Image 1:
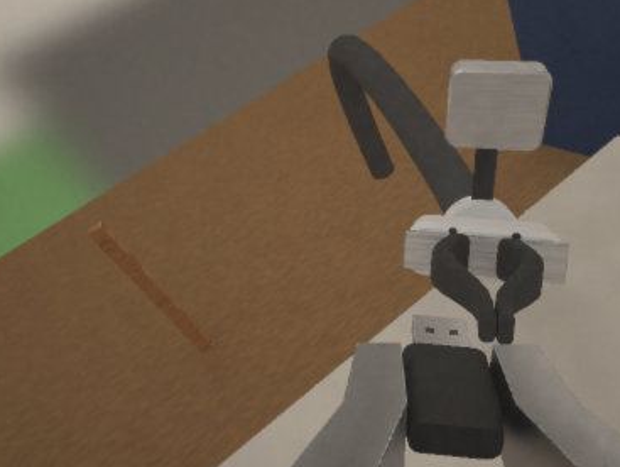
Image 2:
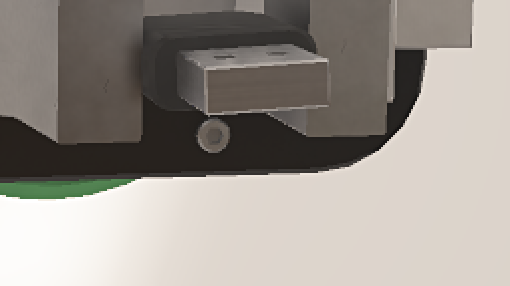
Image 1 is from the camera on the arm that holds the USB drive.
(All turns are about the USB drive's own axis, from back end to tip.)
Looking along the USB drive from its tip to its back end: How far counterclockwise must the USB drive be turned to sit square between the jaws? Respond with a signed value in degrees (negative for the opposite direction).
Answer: -3.3
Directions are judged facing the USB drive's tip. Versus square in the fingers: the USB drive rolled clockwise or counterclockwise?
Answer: Counterclockwise
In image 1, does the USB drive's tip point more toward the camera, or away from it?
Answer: Away
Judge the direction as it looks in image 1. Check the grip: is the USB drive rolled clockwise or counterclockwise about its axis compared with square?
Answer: Clockwise
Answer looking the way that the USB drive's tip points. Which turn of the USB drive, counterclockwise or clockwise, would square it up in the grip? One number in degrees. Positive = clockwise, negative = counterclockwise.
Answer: -3.3
